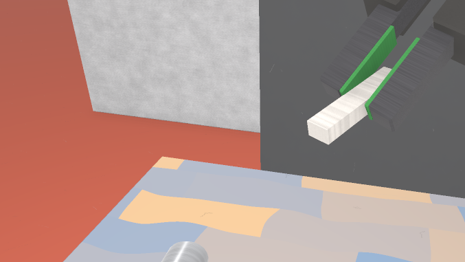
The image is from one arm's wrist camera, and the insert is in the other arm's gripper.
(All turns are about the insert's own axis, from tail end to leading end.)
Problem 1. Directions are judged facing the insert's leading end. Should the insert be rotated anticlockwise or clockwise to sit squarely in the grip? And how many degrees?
10.0° clockwise
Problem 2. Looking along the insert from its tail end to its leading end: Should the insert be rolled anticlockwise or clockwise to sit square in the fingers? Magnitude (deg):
10.0° anticlockwise
